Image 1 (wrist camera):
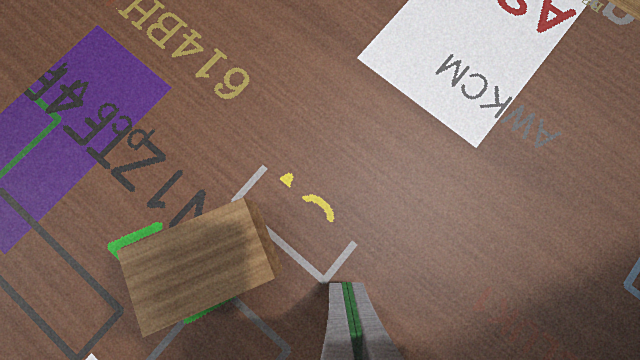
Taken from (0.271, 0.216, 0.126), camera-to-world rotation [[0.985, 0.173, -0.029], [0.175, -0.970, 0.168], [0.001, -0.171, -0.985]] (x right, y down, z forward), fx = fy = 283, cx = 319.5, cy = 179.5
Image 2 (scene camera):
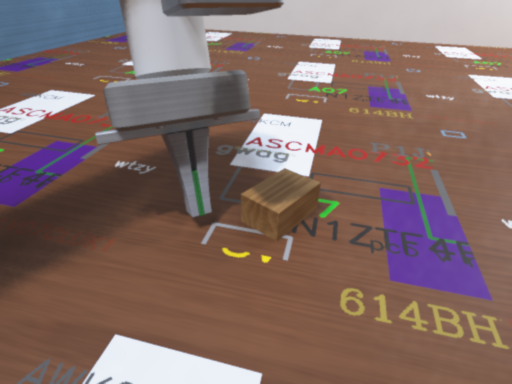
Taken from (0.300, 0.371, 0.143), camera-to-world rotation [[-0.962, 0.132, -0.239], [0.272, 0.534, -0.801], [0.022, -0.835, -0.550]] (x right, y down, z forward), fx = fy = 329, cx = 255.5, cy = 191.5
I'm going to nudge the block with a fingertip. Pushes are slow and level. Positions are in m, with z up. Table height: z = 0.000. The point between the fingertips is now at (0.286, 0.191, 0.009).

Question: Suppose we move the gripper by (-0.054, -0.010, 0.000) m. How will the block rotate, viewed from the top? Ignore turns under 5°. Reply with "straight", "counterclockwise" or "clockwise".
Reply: clockwise

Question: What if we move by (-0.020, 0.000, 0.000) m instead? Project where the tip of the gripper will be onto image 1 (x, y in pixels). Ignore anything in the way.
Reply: (295, 290)

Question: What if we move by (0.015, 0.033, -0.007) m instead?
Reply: (389, 224)
